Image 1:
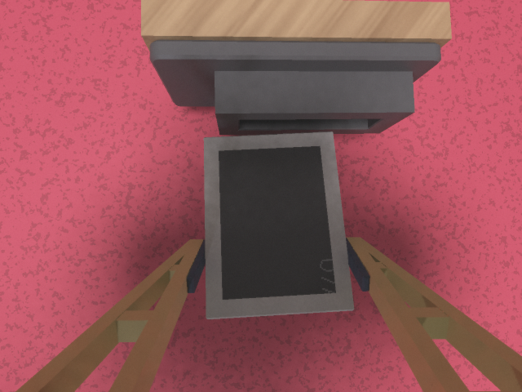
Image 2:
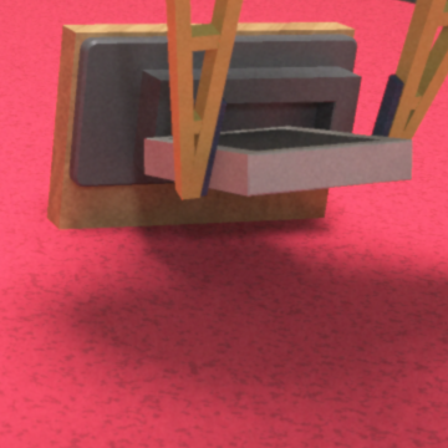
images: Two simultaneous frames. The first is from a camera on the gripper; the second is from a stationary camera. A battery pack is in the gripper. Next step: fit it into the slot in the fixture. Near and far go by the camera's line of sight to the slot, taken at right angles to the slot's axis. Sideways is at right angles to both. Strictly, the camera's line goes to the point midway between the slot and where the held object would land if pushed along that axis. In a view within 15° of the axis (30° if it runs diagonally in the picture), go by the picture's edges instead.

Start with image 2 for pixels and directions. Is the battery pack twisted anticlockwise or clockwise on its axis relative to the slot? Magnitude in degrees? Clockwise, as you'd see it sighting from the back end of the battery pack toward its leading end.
Anticlockwise, 3°
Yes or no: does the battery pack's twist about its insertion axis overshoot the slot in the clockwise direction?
No
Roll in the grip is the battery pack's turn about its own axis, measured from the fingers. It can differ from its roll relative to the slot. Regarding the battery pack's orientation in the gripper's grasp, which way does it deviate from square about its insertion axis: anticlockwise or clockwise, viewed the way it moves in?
Clockwise
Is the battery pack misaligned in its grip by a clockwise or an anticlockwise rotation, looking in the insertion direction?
Clockwise
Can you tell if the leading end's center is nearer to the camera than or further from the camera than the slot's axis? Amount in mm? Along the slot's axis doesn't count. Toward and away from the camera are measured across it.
Nearer, 8.6 mm
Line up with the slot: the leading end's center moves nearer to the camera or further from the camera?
Further
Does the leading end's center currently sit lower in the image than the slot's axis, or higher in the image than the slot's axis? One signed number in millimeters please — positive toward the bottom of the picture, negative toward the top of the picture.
10.6
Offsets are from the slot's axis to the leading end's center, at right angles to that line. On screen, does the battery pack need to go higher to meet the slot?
Yes
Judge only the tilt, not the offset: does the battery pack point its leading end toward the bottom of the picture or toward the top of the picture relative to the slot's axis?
Down
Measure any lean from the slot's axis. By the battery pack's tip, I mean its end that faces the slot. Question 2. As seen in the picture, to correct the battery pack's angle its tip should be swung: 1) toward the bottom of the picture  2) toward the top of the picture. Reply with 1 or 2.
2
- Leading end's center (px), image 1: (268, 139)
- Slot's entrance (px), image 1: (308, 124)
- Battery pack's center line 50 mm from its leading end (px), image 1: (278, 295)
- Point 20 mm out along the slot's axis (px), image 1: (310, 186)
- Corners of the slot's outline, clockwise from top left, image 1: (239, 120), (382, 119), (368, 128), (239, 130)
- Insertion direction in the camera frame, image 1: [-0.03, -1.00, 0.07]
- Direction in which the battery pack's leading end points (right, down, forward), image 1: [-0.06, -0.96, 0.26]
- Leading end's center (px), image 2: (216, 149)
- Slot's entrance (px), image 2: (256, 125)
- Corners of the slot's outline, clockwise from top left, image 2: (182, 105), (335, 102), (328, 145), (177, 150)
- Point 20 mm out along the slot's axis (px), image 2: (293, 146)
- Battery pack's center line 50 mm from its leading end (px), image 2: (319, 165)
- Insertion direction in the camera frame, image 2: [-0.23, -0.38, 0.90]
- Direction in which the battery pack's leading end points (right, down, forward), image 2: [-0.24, -0.18, 0.95]
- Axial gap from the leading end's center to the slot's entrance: 3.6 mm
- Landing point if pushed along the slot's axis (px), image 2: (210, 146)
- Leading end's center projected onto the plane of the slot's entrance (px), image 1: (267, 129)
